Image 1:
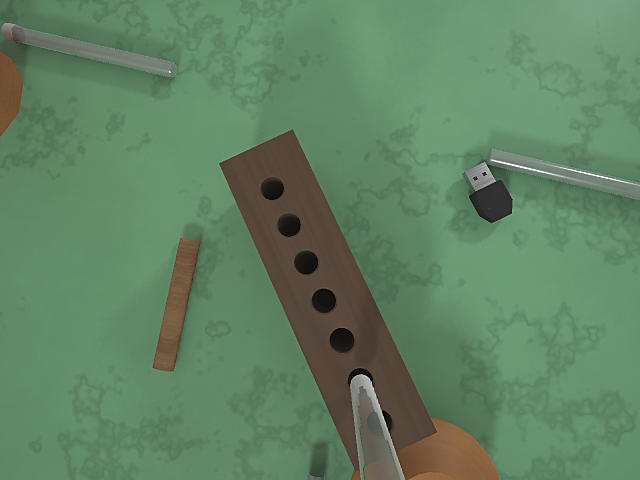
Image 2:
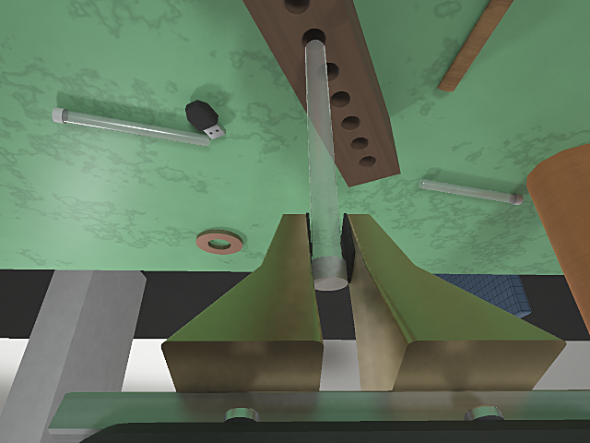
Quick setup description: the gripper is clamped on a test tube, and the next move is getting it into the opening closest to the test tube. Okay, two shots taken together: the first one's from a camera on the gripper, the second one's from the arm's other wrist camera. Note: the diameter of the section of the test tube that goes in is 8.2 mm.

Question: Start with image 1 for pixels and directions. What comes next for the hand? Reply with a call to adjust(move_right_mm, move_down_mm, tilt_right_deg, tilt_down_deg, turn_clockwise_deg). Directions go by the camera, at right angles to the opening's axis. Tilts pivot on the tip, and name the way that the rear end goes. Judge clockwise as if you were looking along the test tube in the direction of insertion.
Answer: adjust(0.2, -0.1, 0, 0, 0)
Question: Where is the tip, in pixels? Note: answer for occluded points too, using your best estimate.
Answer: [361, 385]
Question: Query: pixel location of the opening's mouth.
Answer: [360, 381]
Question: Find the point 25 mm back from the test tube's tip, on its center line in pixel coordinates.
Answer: [365, 406]
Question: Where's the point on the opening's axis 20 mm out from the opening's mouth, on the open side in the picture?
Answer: [364, 396]
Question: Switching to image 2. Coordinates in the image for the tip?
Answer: [314, 48]
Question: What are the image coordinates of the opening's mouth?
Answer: [314, 41]
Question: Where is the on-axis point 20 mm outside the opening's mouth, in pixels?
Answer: [315, 71]
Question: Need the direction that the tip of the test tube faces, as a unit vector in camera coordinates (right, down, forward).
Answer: [-0.01, -0.86, 0.52]
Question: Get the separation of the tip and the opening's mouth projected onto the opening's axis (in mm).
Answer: 5.3 mm
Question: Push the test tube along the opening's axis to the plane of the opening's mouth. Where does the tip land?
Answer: [314, 40]
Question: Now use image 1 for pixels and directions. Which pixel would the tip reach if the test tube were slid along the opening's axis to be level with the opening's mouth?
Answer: [360, 381]
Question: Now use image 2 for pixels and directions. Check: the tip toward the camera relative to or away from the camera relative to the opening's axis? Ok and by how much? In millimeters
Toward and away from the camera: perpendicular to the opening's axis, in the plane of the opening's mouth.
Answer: Toward, 0.1 mm
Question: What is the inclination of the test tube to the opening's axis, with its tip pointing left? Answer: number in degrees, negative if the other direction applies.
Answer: 0
